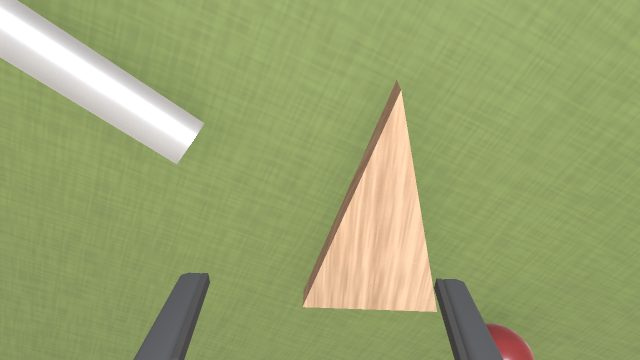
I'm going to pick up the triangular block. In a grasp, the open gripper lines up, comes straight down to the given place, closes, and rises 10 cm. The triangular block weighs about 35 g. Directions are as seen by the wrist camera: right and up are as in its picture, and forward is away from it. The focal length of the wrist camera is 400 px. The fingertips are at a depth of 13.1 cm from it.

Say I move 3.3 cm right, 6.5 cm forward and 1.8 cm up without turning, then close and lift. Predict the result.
It's held firmly, and lifts cleanly.
